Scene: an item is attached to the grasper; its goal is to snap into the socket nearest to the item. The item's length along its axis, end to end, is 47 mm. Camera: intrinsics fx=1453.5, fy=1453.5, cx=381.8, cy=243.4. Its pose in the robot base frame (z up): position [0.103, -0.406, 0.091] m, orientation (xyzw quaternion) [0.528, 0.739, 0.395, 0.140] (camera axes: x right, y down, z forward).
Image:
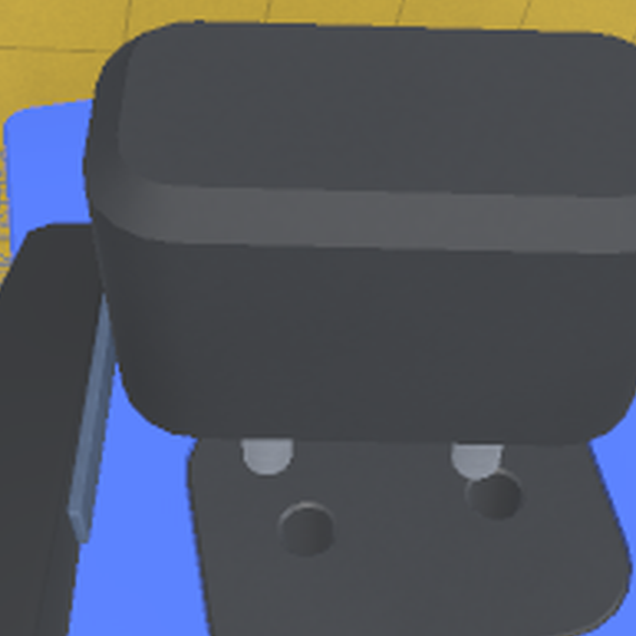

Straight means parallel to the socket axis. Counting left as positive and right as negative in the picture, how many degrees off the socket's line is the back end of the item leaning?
-2°
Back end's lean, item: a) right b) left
a
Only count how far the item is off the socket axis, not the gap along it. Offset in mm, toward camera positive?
1.9 mm
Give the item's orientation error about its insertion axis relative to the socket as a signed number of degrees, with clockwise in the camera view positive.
12°
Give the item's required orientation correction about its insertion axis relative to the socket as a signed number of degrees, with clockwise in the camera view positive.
-12°
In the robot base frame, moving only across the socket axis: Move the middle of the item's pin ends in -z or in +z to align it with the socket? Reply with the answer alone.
-z
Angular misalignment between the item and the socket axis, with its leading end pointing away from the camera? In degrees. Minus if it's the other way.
4
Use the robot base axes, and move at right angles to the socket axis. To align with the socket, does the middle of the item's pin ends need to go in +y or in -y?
+y
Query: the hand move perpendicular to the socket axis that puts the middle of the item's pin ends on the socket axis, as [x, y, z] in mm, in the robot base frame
[-1.4, 3.0, -1.2]
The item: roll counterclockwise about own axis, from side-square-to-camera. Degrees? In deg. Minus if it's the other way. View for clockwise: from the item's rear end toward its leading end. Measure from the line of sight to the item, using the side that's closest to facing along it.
3
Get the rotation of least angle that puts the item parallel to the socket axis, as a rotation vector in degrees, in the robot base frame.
[2, -4, 1]
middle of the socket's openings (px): [402, 511]
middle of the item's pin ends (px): [371, 458]
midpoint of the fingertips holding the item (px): [382, 237]
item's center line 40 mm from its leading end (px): [390, 174]
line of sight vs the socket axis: 31°
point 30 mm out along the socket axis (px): [406, 321]
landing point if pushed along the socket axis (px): [372, 527]
